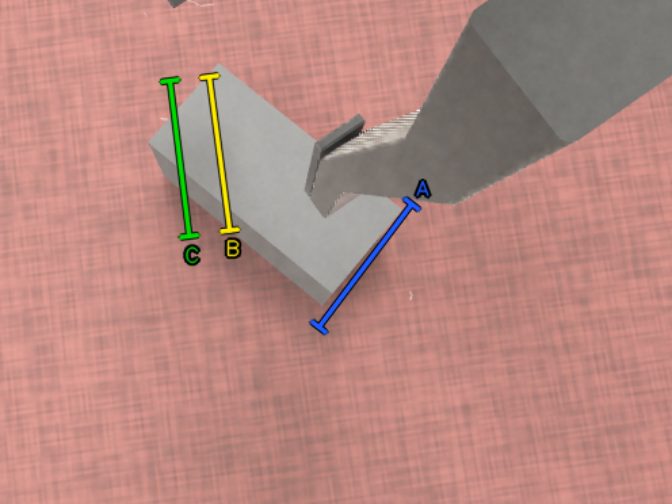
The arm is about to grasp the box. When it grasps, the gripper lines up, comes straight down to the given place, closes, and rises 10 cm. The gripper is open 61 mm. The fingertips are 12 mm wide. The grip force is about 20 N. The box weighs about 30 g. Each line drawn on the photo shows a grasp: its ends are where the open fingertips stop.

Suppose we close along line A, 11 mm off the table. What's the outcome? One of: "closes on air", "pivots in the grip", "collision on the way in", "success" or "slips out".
success
